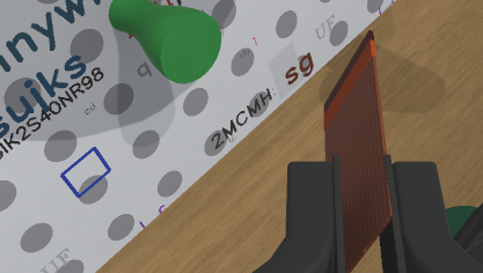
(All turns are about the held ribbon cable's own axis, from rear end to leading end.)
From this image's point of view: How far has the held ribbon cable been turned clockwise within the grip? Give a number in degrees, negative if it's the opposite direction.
26

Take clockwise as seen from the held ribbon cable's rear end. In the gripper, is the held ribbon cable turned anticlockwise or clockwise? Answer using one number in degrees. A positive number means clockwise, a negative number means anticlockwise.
26

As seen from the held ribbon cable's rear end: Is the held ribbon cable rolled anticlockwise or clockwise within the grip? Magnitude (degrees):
Clockwise, 26°
